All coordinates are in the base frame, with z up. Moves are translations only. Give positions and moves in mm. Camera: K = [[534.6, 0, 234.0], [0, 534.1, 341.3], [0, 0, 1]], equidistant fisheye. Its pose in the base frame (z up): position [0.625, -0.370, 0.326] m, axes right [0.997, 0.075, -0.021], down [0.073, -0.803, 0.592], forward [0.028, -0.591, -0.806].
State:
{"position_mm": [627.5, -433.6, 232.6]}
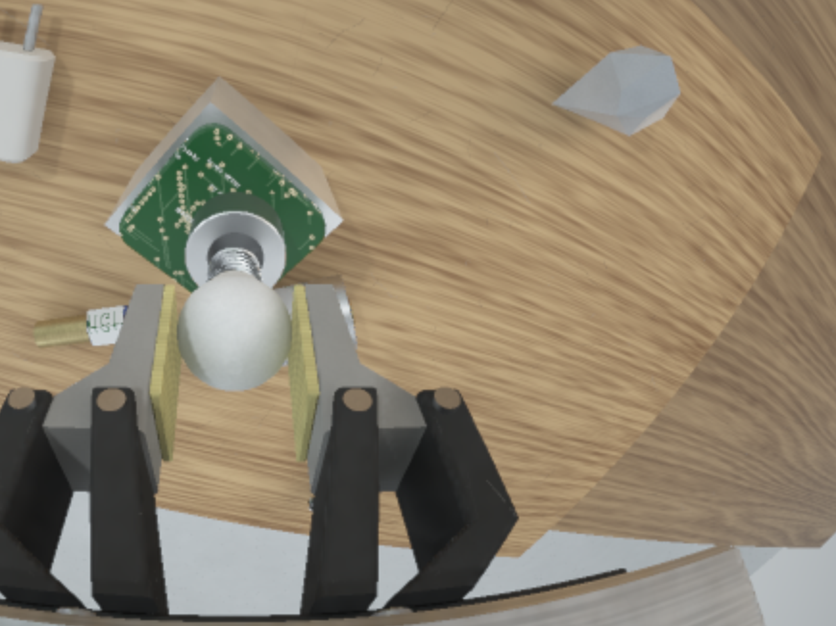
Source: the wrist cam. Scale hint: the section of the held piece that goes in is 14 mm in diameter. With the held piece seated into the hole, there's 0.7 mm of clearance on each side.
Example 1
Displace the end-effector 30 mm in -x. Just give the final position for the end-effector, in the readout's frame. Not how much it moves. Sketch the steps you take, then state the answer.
Now at [627.5, -433.6, 232.6]
Move by [-30.0, 0.0, 0.0]
x: 627.5 - 30.0 = 597.5
y: -433.6 + 0.0 = -433.6
z: 232.6 + 0.0 = 232.6
Answer: [597.5, -433.6, 232.6]

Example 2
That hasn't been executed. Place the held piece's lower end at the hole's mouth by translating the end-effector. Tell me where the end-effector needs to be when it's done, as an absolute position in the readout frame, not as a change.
[627.6, -434.0, 225.3]
